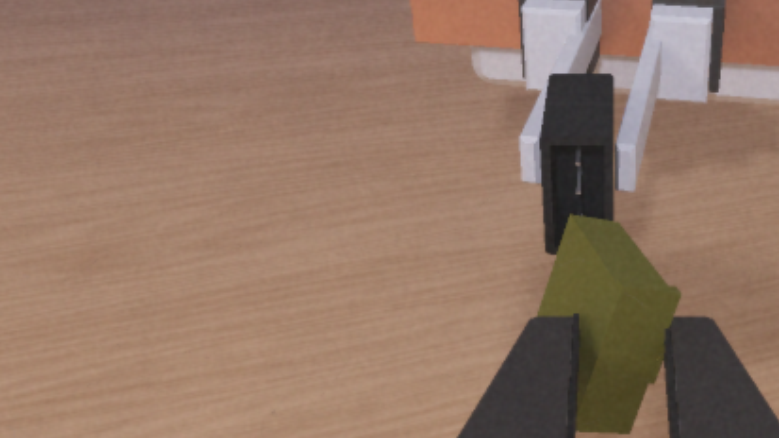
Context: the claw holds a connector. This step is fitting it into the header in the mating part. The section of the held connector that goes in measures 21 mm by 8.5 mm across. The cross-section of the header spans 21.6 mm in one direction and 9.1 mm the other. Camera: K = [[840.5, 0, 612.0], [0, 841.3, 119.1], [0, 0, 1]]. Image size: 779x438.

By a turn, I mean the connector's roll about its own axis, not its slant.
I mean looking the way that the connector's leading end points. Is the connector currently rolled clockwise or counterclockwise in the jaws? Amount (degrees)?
19° clockwise
